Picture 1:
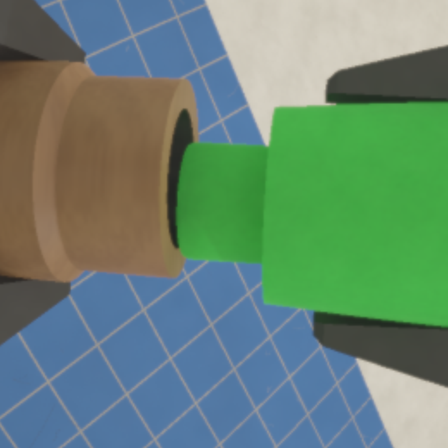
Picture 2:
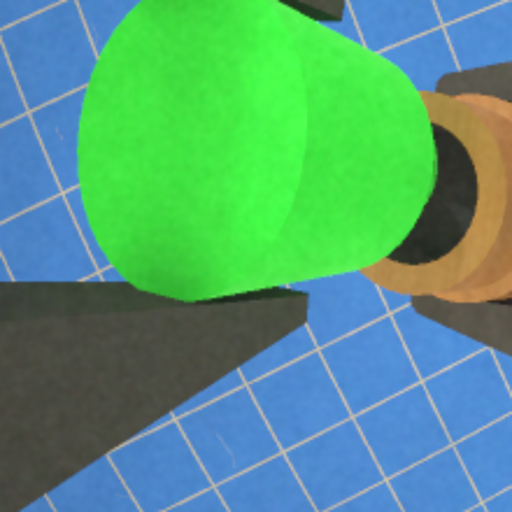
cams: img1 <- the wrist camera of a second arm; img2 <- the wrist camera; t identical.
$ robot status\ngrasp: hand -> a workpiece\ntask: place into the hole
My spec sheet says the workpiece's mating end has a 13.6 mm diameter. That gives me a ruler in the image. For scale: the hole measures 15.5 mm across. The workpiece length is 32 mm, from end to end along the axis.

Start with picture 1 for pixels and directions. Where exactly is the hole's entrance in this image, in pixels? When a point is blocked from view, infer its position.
(181, 178)
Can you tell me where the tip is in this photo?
(187, 200)
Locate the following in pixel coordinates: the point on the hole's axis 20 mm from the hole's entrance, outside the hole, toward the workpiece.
(364, 189)
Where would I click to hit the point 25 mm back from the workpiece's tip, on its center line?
(405, 212)
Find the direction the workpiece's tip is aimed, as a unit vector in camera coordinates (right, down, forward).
[-1.00, -0.05, 0.02]
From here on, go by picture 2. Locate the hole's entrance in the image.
(413, 192)
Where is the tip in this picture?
(385, 166)
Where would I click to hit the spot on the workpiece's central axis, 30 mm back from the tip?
(195, 138)
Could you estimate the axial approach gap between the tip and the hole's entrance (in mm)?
0 mm
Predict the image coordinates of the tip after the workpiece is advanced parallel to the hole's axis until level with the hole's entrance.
(386, 166)
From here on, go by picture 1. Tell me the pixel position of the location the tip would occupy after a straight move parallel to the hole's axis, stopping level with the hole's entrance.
(186, 200)
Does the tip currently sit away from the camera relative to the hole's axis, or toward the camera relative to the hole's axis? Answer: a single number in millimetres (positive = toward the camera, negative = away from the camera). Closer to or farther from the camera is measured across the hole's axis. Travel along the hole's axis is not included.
-4
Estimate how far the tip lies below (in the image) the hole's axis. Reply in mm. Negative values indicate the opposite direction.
2
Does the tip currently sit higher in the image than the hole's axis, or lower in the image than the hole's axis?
lower
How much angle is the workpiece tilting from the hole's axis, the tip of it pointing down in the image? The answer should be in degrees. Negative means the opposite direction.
0
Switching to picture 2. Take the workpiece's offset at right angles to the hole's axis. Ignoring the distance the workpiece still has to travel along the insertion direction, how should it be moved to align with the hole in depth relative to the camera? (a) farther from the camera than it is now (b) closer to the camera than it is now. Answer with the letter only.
b
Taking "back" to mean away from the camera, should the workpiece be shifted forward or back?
forward
